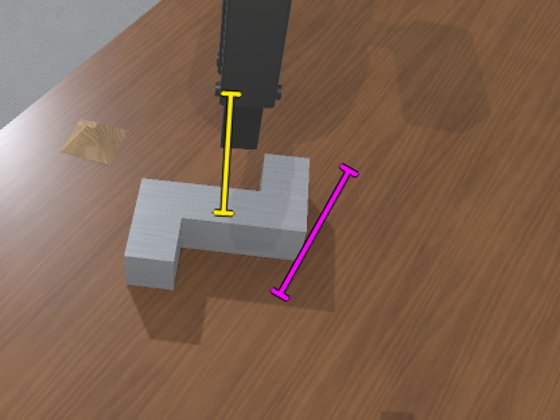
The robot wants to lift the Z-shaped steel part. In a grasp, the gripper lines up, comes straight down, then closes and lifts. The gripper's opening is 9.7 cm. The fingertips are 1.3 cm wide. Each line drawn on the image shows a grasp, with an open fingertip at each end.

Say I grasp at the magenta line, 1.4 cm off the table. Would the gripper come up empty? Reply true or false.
true
